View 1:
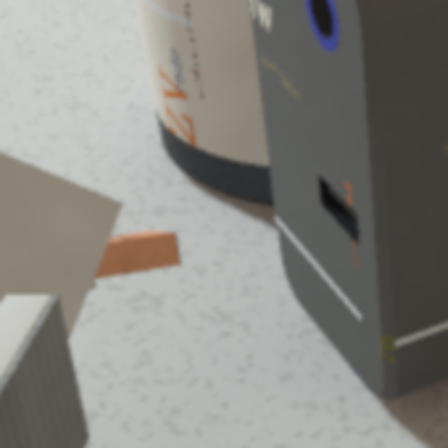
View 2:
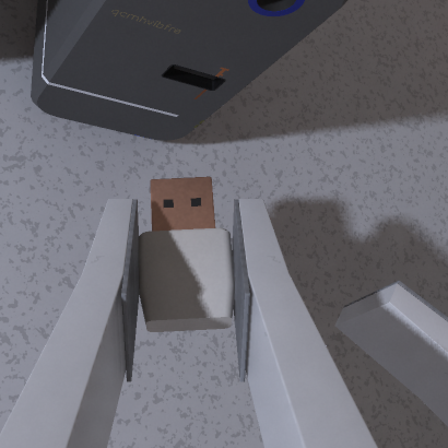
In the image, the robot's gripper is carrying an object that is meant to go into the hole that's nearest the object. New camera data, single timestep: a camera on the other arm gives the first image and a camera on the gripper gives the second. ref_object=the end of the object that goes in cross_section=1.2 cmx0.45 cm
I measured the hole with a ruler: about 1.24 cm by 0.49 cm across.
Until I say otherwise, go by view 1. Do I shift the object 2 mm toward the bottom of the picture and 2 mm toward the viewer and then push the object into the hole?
No. Tilt the object's back end 8° toward the bottom of the picture and 4° away from the viewer, pivoting on its tip. Roll it 28° clockwise, as seen from its back end. Then make that move, and push it straight in.
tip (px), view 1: (166, 247)
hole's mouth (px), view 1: (338, 209)
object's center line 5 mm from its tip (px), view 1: (130, 253)
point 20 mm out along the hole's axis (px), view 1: (206, 250)
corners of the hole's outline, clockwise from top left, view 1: (318, 174), (357, 215), (359, 244), (321, 203)
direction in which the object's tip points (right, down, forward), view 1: [0.85, -0.20, 0.49]
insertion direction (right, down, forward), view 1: [0.85, -0.33, 0.41]
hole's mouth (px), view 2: (193, 78)
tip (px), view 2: (180, 183)
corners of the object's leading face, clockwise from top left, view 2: (149, 178), (211, 175), (210, 187), (151, 190)
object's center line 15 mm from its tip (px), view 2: (184, 251)
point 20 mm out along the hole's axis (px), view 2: (194, 165)
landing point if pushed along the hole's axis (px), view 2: (181, 73)
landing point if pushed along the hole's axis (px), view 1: (329, 197)
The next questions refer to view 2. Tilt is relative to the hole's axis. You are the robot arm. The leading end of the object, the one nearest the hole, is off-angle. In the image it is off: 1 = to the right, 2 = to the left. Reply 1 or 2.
2
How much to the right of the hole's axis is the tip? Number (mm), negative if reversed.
-3
